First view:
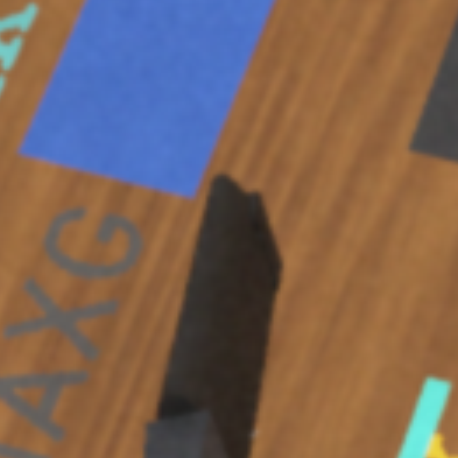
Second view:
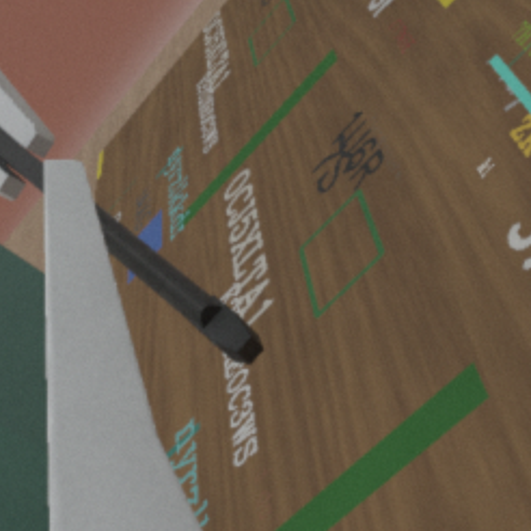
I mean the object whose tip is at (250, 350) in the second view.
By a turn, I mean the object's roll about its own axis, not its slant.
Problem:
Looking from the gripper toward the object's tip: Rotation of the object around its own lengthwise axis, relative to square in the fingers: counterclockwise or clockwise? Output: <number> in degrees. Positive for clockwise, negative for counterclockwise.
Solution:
-12
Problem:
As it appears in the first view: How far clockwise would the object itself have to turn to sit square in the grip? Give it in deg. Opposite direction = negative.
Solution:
12
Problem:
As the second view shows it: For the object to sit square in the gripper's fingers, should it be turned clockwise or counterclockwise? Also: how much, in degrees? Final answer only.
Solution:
counterclockwise, 12°
